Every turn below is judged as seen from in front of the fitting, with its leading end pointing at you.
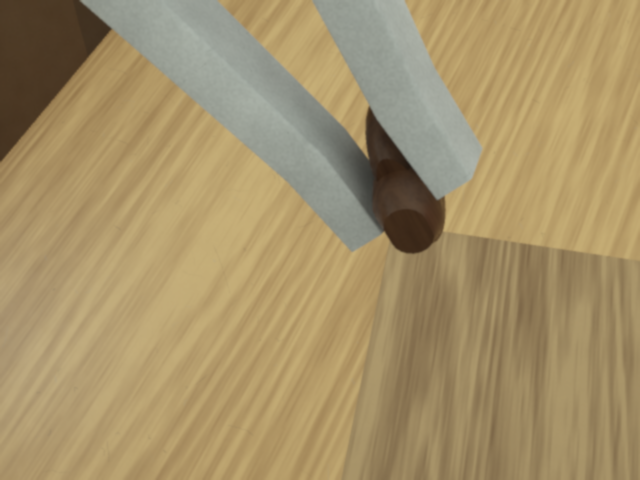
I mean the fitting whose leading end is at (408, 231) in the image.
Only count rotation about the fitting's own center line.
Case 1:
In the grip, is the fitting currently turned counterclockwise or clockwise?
Clockwise
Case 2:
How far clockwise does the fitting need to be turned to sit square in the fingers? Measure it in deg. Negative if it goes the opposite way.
-15
